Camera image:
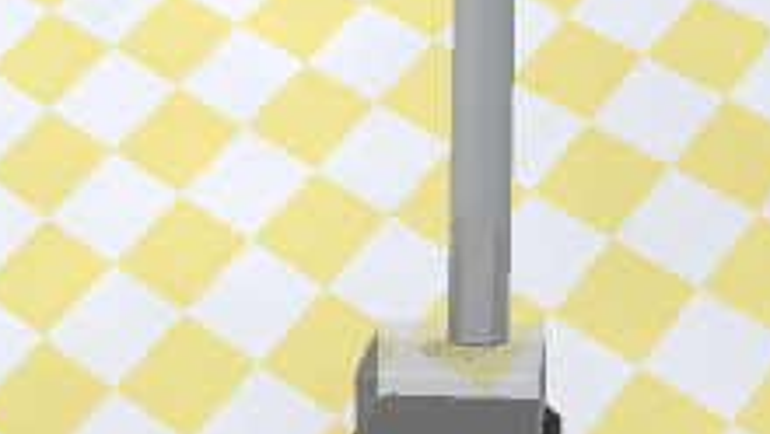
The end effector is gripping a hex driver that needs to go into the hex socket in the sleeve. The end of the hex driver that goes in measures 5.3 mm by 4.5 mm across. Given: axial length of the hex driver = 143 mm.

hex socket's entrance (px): (454, 345)
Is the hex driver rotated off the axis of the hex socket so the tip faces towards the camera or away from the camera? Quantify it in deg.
towards, 13 degrees
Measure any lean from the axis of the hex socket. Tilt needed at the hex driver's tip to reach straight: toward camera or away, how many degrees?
Away, 13°
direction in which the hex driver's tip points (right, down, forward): [-0.02, 1.00, 0.03]
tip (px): (478, 343)
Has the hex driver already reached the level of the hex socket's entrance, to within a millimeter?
yes
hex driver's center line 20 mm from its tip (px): (482, 108)
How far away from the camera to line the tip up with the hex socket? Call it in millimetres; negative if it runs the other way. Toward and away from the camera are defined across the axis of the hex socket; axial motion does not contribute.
1
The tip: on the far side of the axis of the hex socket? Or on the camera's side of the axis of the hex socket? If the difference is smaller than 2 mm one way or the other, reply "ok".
ok
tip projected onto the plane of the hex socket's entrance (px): (478, 350)
